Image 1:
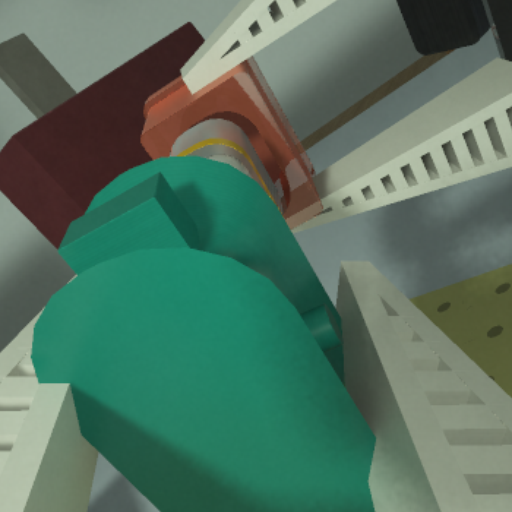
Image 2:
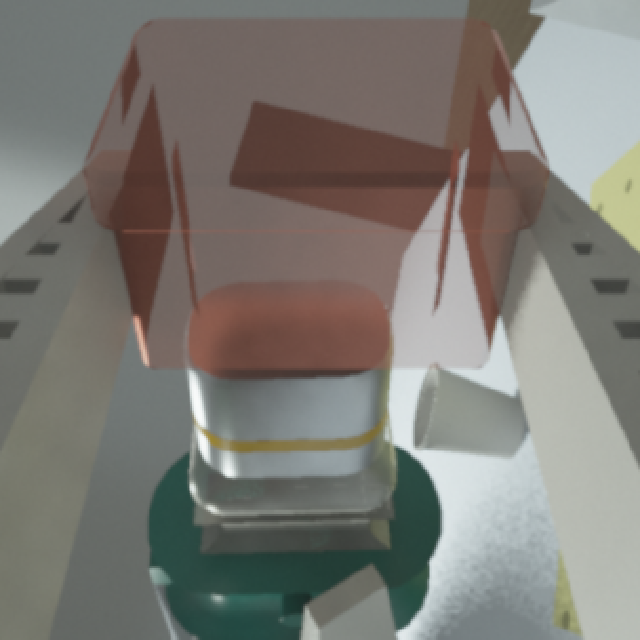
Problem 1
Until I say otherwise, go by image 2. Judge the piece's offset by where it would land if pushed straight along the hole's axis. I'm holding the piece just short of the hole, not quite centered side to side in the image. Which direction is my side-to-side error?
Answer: Leftward.
